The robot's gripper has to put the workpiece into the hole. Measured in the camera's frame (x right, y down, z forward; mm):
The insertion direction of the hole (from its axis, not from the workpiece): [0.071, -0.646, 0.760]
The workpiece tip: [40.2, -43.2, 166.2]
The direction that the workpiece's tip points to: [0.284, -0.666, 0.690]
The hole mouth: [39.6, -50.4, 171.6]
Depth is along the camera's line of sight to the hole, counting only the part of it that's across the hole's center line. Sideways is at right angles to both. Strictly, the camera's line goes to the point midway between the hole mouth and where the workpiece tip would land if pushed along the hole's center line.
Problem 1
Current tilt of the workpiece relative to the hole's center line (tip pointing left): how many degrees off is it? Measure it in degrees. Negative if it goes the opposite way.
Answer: -13
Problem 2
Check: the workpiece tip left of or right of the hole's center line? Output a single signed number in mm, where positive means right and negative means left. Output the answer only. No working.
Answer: 0
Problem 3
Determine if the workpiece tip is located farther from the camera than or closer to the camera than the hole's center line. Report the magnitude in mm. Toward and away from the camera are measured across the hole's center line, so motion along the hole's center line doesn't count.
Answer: 2 mm farther
